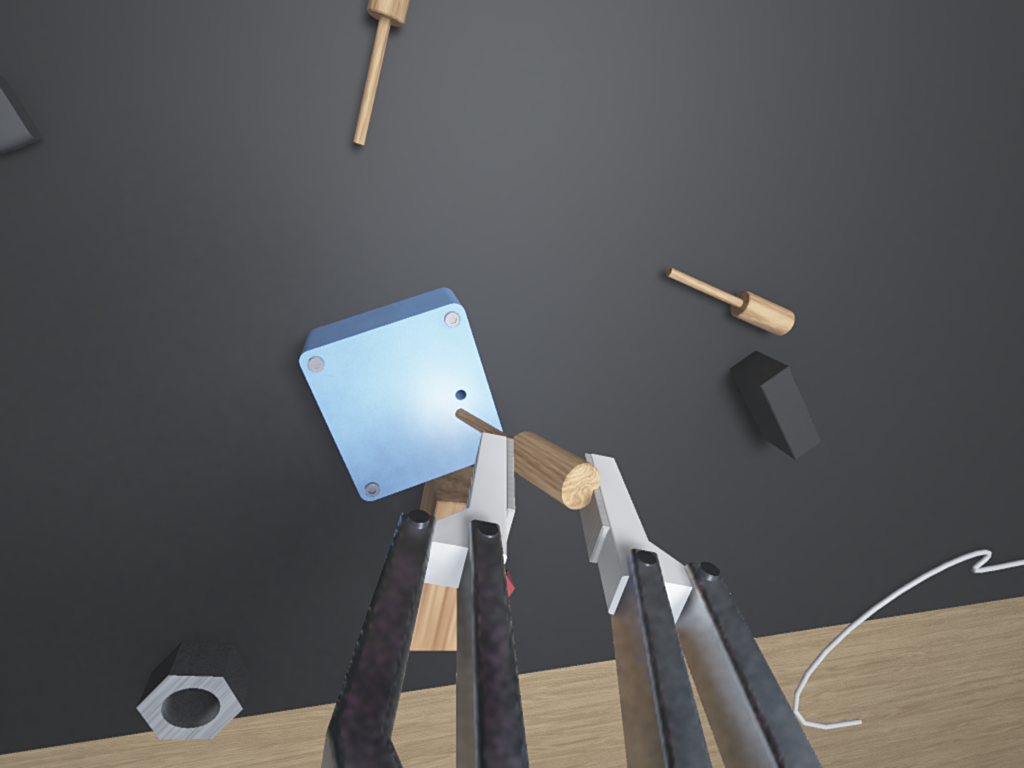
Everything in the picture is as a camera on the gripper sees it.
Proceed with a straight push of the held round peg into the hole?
Not yet. Swing the held round peg's tail end 19° to the left, pivoting on its tip. Shift the held round peg 2.9 mm to the right and 1.5 mm further from the camera. Then slide it straight in.

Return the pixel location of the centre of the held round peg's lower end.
(460,413)

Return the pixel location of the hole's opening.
(460,395)

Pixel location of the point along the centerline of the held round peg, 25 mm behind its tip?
(494,434)

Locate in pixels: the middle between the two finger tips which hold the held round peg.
(544,461)

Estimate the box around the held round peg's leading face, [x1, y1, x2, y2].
[455, 408, 464, 418]

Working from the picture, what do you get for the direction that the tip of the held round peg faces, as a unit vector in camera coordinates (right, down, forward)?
[-0.53, -0.23, 0.81]

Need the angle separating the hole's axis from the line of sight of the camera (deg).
23

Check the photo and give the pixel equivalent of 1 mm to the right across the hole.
2.5

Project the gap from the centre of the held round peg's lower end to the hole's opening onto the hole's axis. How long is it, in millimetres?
19.2 mm

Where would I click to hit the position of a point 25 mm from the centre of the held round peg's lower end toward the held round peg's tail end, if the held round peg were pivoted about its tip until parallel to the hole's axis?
(471,443)

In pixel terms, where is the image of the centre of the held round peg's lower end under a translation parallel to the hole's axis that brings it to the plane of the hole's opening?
(452,394)
